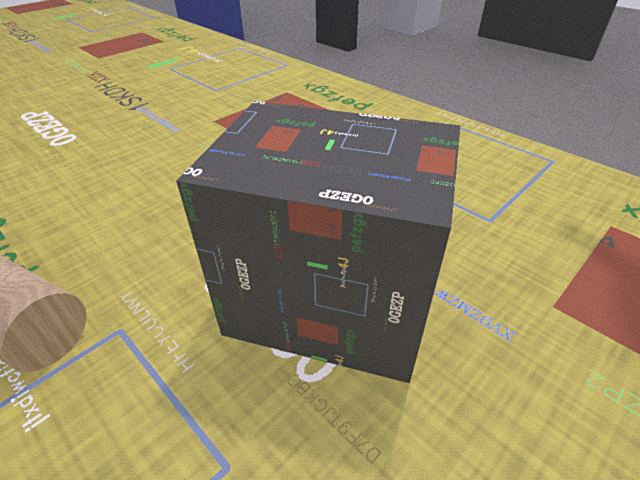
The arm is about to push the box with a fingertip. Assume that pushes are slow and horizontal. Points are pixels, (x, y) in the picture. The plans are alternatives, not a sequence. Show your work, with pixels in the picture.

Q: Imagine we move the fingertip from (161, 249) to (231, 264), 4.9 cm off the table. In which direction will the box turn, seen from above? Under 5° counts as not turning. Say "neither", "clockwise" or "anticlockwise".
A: Center of mass: (330, 239)
Looking along the push, its line passes 2.9 cm right of the center of mass.
Pushing on the right turns it counterclockwise.
Answer: anticlockwise

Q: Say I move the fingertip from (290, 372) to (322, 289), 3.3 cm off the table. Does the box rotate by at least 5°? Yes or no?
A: Center of mass: (330, 239)
Looking along the push, its line passes 0.1 cm right of the center of mass.
That leaves almost no lever to turn it.
Answer: No
